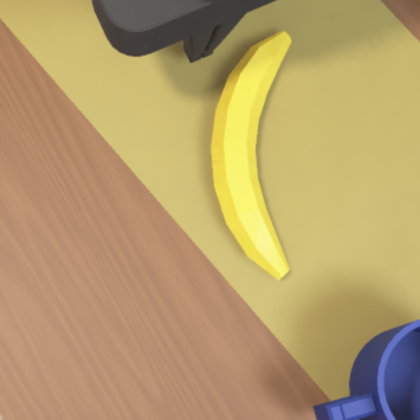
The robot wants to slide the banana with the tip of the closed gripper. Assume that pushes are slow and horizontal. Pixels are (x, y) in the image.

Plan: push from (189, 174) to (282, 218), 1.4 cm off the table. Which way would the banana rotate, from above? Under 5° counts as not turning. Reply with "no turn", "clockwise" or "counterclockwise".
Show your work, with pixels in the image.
In the image, it goes mostly right.
The center of mass is at (245, 149).
The push's line passes below the center of mass.
Pushing right, below the center of mass, turns it counterclockwise.
Answer: counterclockwise
